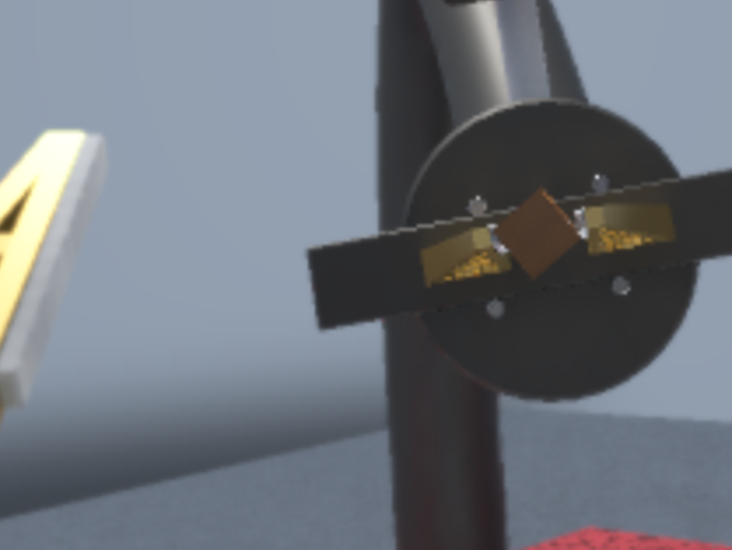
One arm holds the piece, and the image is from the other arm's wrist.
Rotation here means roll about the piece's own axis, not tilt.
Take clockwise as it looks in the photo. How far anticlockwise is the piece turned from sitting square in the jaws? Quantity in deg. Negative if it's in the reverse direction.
30
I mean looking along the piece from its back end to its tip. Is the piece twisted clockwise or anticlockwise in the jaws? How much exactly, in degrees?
Clockwise, 30°
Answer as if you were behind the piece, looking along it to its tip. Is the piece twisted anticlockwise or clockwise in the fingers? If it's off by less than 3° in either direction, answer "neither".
Clockwise
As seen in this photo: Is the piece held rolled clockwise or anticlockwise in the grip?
Anticlockwise
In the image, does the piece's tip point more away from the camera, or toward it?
Toward
